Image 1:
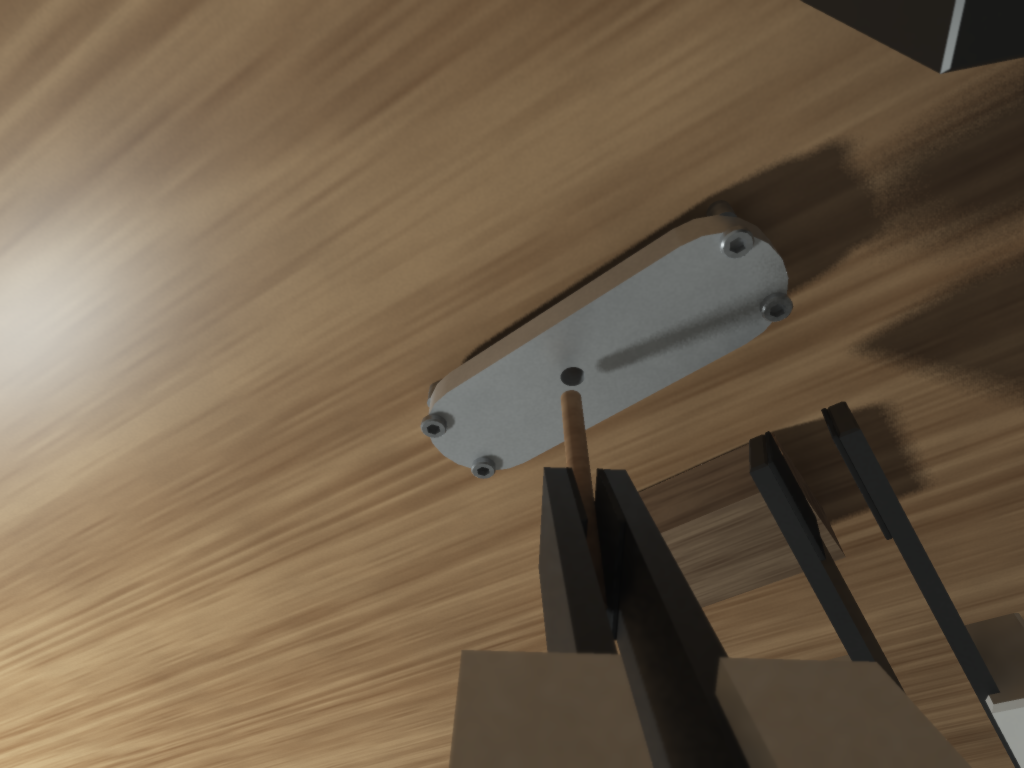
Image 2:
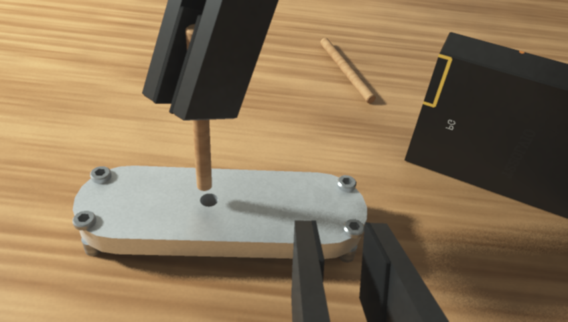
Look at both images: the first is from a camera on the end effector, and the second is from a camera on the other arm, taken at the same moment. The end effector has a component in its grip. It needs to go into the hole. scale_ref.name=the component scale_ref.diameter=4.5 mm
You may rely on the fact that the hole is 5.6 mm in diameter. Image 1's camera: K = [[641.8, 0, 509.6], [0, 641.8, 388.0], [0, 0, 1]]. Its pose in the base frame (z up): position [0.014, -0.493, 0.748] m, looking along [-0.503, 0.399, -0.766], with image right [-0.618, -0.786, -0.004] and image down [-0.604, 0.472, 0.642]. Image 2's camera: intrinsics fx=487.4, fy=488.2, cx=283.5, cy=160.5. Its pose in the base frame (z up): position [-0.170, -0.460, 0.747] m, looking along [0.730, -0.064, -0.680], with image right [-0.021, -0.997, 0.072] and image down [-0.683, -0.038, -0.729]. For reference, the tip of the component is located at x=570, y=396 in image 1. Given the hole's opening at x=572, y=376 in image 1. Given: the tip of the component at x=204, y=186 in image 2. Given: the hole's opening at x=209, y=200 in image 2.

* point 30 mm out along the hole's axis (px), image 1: x=584, y=475
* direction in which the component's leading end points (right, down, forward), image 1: [0.00, -0.64, 0.77]
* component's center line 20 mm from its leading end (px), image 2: x=201, y=135
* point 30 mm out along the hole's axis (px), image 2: x=205, y=124
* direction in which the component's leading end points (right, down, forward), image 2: [-0.07, 0.73, 0.68]
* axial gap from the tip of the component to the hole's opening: 6 mm
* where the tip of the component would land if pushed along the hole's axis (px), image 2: x=205, y=200
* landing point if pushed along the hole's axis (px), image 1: x=568, y=379
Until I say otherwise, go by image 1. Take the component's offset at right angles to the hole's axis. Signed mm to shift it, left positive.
-1 mm
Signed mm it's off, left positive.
1 mm
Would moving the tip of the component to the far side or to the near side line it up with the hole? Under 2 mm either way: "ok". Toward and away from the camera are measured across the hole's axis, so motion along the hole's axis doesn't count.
ok
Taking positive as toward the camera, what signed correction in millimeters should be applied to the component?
+1 mm
